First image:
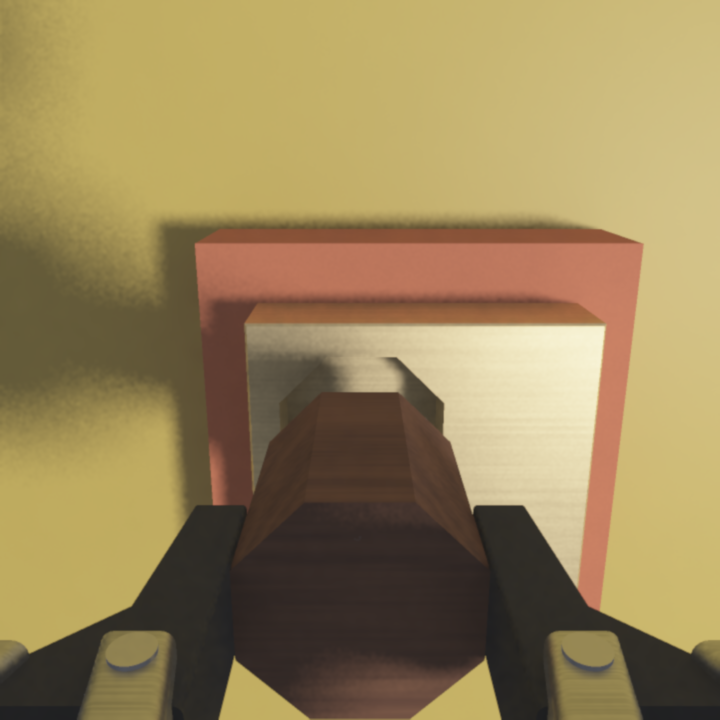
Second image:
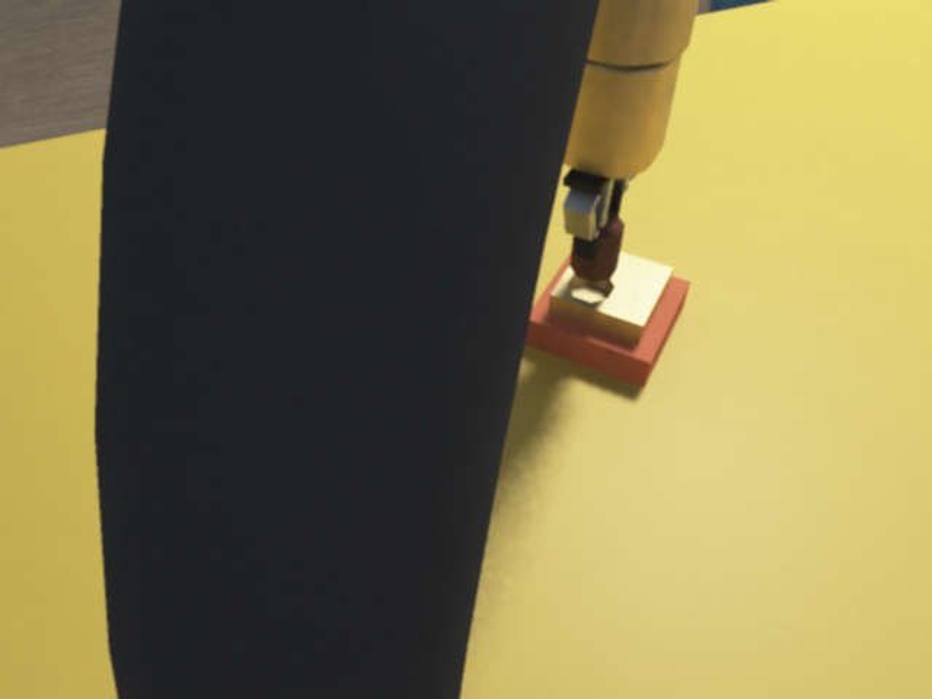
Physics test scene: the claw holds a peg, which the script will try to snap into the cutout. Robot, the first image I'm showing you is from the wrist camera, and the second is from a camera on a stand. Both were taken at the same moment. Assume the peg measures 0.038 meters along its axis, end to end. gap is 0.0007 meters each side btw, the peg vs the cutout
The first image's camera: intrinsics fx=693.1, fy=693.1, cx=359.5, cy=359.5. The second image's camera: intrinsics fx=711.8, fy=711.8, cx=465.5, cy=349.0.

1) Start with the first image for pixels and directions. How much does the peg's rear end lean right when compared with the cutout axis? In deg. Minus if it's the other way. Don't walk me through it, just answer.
0
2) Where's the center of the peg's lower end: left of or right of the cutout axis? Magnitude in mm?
0.3 mm left
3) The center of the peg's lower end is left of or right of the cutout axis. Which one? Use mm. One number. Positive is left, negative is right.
0.3
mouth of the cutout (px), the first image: (361, 434)
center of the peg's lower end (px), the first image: (360, 476)
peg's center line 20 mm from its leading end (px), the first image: (360, 538)
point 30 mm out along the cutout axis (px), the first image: (361, 511)
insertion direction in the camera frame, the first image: [0.00, -0.29, 0.96]
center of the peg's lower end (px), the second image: (593, 266)
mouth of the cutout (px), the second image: (590, 285)
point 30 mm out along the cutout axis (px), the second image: (595, 253)
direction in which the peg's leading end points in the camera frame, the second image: [0.02, 0.68, 0.73]
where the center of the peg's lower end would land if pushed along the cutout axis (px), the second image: (590, 285)
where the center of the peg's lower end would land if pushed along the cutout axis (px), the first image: (360, 434)
